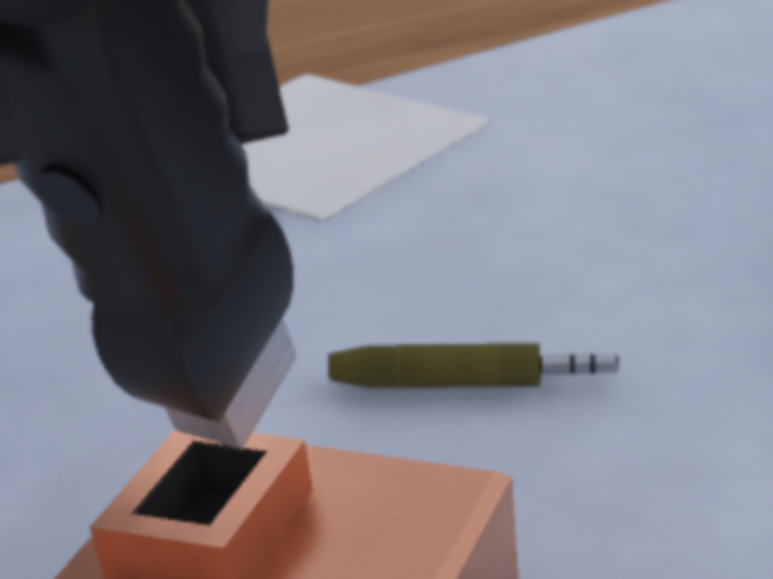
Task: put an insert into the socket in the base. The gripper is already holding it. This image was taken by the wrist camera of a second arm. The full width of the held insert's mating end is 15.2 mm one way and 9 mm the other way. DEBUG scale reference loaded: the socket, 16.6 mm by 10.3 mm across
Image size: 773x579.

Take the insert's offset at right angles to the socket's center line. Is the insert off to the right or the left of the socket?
It's off to the right.

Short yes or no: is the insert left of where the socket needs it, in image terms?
No

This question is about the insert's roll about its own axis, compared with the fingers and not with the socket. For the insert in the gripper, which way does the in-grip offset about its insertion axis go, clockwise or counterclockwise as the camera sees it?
counterclockwise

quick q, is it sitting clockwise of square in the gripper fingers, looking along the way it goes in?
no

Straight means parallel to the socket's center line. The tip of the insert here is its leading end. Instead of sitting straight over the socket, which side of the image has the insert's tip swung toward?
Right

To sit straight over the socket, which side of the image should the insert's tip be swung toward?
Left

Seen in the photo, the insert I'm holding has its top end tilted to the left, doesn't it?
Yes

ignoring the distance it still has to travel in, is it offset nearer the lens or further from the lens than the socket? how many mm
nearer the lens, 4.3 mm

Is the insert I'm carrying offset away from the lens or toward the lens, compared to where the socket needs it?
It's offset toward the lens.

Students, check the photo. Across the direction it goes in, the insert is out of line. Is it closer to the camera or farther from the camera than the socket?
Closer

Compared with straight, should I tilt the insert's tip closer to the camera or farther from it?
Closer to the camera.

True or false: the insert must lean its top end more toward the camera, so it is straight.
False

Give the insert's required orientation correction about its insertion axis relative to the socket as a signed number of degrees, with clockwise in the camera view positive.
-6°

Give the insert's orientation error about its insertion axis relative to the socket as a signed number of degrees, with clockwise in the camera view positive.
6°

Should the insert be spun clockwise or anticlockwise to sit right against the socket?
anticlockwise
